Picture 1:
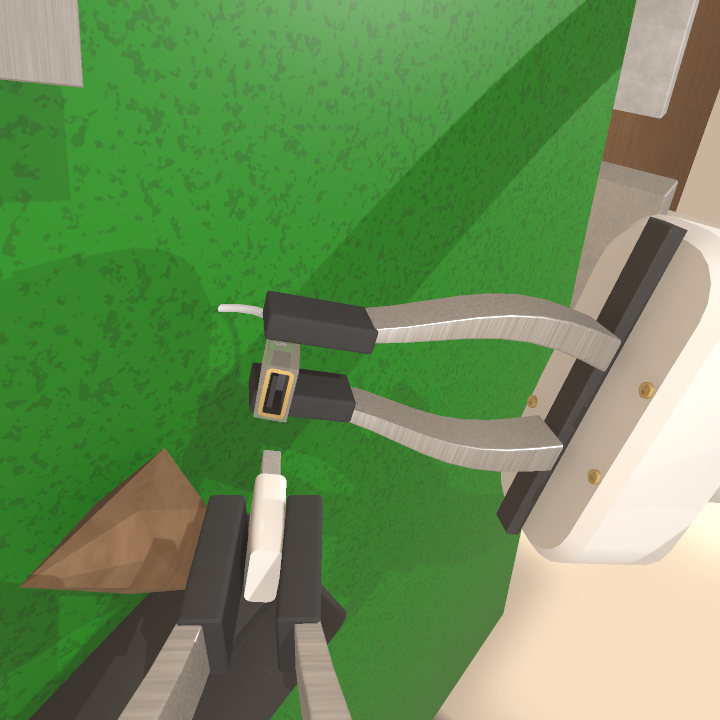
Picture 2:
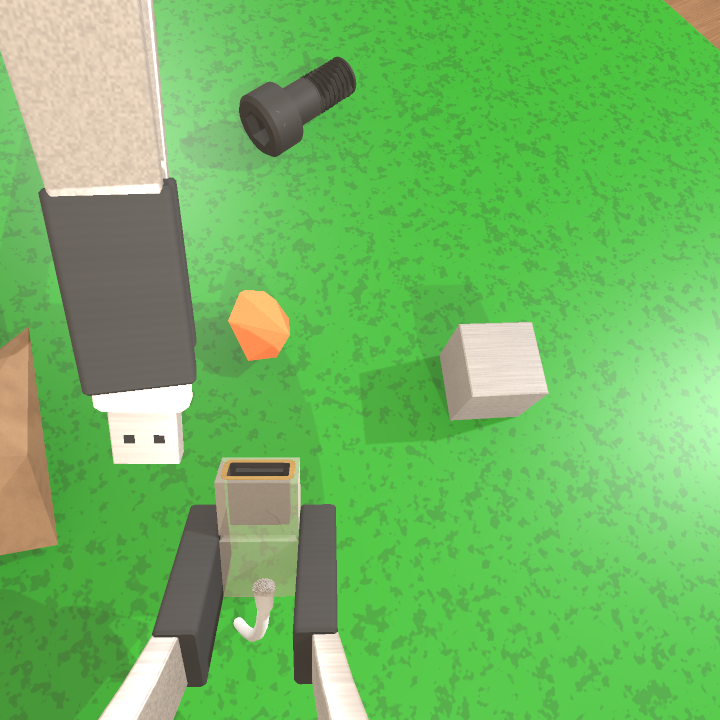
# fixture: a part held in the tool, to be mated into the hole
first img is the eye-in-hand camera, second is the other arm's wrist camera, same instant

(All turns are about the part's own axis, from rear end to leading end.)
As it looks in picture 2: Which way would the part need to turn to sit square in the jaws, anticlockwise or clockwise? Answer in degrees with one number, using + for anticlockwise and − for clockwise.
9
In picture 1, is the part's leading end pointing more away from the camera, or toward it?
away
